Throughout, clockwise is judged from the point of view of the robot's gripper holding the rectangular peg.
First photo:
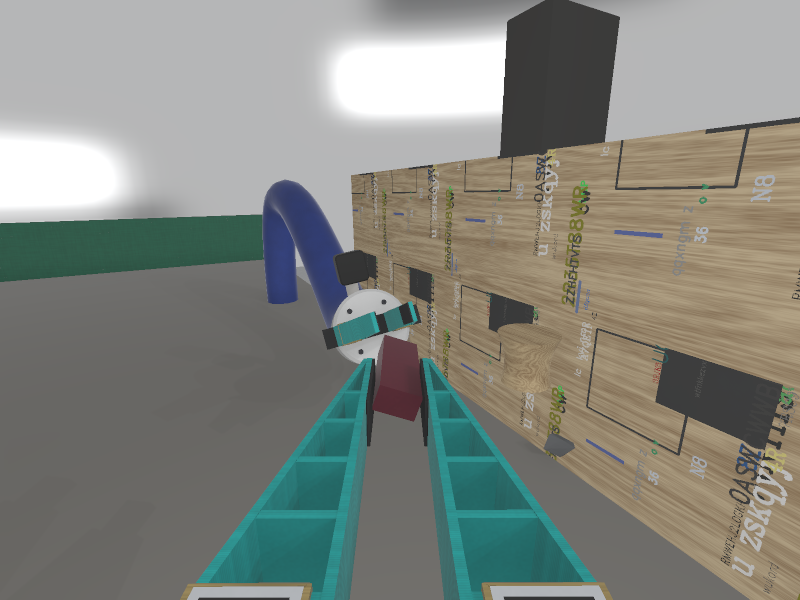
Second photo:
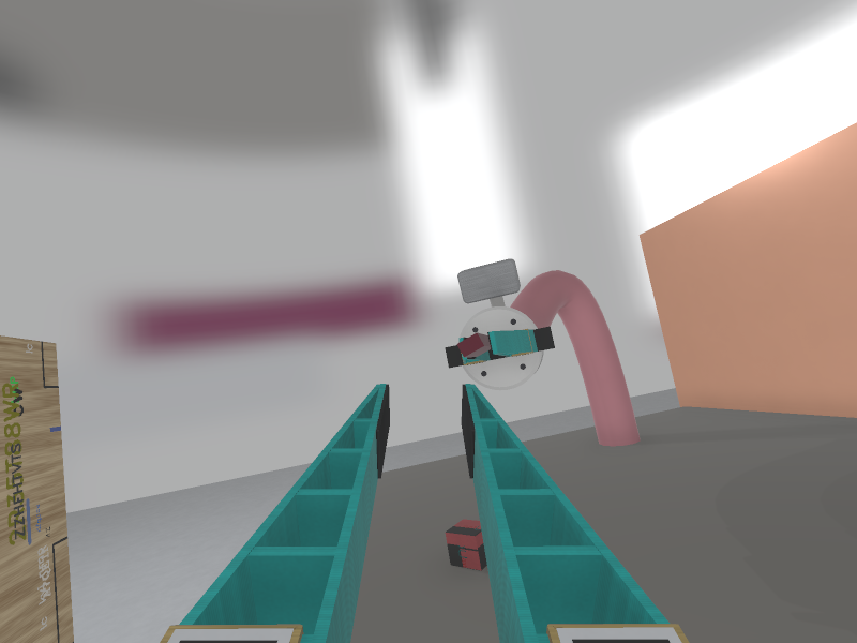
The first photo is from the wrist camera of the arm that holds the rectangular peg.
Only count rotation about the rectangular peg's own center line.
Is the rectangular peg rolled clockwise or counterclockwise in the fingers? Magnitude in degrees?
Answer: Clockwise, 18°

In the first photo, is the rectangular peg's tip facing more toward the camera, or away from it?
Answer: Away

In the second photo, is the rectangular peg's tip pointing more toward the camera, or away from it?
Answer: Toward
